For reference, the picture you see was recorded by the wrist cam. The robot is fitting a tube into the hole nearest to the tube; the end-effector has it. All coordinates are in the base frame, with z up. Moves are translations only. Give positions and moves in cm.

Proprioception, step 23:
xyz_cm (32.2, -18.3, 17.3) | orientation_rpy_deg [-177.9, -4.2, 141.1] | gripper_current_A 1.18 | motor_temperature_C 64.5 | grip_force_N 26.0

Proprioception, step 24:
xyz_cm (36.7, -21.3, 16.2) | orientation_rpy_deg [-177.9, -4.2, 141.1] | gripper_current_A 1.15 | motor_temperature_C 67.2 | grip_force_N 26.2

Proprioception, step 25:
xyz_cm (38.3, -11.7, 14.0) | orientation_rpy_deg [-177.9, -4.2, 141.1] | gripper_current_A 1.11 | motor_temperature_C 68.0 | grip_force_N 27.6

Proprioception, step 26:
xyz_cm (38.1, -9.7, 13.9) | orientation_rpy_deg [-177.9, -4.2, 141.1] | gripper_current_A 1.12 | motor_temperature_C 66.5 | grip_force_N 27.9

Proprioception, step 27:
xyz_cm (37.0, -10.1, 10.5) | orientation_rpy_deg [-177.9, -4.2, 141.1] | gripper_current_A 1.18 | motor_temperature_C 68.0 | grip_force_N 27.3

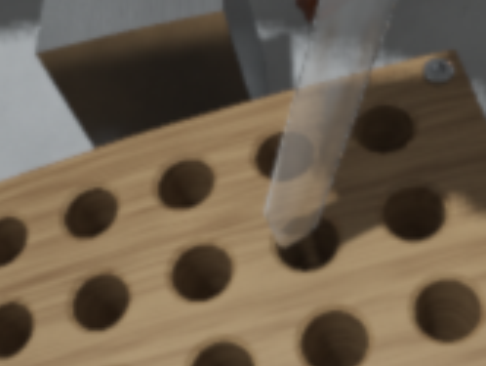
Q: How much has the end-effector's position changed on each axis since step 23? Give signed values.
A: (4.8, 8.2, -6.8)

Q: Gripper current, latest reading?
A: 1.18 A

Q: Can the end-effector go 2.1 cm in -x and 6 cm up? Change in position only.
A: (-2.1, 0.0, 6.0)

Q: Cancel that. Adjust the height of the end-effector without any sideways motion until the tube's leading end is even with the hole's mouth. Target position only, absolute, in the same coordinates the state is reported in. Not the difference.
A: (37.0, -10.1, 10.2)
